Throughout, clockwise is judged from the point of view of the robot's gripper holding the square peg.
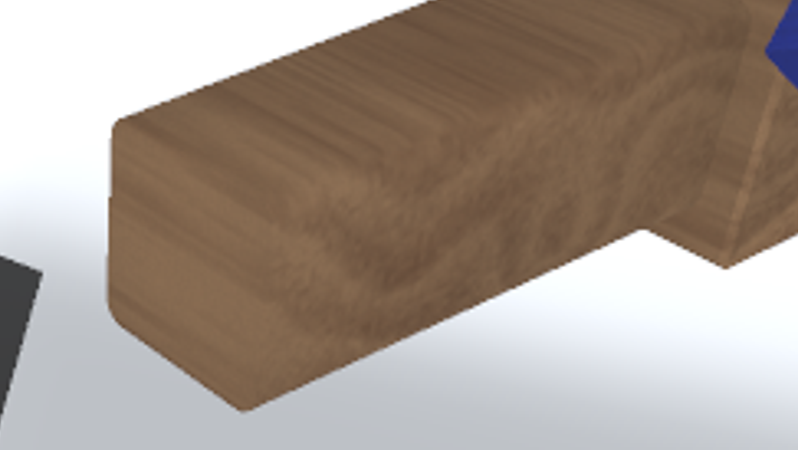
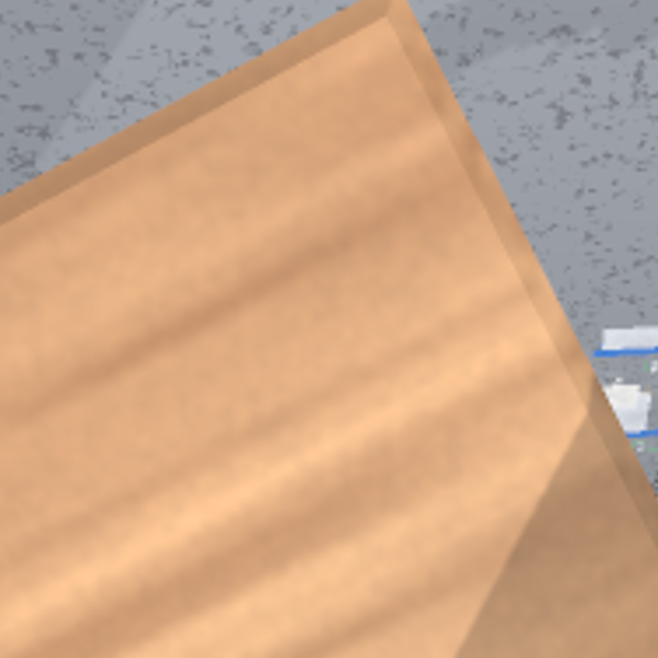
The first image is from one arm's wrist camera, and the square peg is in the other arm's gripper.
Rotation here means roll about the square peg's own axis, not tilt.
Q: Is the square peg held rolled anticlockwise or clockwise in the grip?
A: anticlockwise

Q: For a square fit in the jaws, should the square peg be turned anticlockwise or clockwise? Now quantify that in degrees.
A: clockwise, 26°

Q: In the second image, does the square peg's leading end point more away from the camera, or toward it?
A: away
